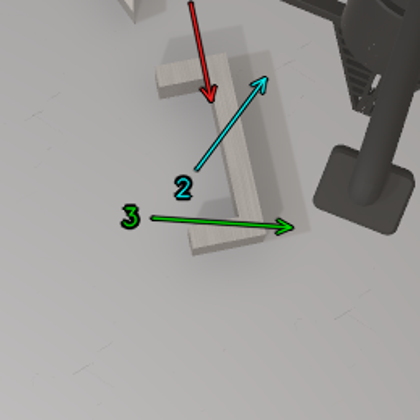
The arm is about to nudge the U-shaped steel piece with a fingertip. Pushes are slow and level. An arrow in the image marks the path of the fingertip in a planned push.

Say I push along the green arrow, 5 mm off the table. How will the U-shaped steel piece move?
It slides, and turns counterclockwise by about 35° (seen from above).
